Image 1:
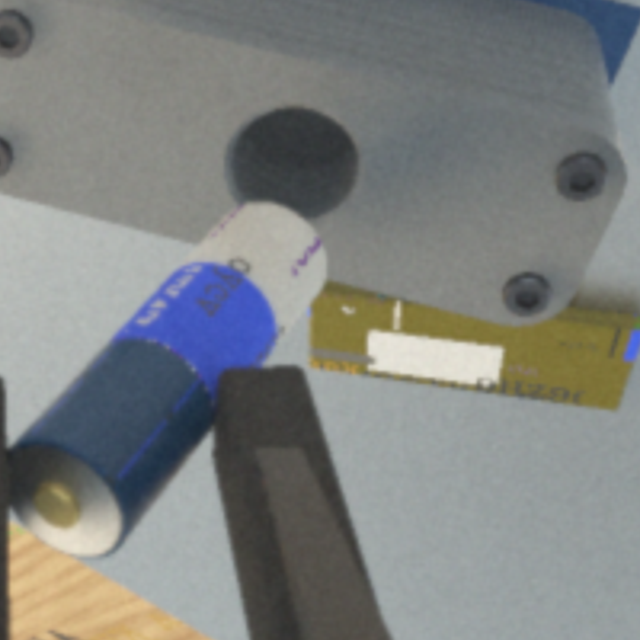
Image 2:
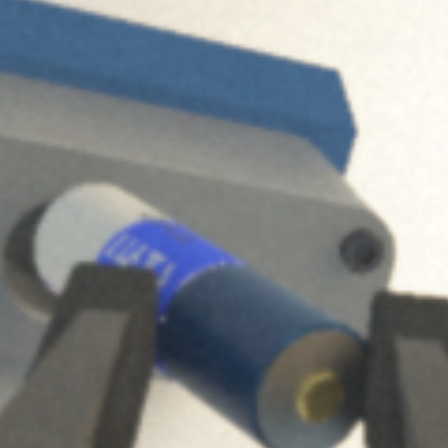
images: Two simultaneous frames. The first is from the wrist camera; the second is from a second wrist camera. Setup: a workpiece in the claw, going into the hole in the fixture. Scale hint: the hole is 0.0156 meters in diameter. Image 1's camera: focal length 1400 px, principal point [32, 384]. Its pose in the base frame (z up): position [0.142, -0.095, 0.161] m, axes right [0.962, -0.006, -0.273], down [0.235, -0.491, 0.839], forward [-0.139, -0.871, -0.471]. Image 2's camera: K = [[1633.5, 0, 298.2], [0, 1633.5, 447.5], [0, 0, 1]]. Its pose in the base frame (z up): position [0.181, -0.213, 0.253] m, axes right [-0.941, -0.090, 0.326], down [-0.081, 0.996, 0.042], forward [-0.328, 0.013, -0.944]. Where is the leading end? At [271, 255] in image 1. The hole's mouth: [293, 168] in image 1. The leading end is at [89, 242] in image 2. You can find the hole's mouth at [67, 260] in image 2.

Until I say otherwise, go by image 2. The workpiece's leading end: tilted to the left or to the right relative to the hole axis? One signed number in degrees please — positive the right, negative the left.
-17
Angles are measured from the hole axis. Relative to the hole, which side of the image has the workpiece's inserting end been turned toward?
Left
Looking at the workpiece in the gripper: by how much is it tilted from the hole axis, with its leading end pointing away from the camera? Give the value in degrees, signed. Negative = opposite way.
-6
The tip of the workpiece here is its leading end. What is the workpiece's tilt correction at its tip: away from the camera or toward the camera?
The tip needs 6° away from the camera.
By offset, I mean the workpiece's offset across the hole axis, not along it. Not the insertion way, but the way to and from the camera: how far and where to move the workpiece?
5.2 mm farther from the camera
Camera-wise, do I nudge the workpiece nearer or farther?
farther
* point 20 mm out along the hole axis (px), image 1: [278, 252]
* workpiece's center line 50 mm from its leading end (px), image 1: [60, 501]
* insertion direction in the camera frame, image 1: [0.23, -0.58, 0.78]
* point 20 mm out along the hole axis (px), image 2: [88, 317]
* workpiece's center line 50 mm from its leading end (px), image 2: [315, 394]
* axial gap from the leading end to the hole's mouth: 10.8 mm
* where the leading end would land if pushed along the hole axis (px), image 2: [77, 214]
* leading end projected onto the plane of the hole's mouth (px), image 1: [279, 210]
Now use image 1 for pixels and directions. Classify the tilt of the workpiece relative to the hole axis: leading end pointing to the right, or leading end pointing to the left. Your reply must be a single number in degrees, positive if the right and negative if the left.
18
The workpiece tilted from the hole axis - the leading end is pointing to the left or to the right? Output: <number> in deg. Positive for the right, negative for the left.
18
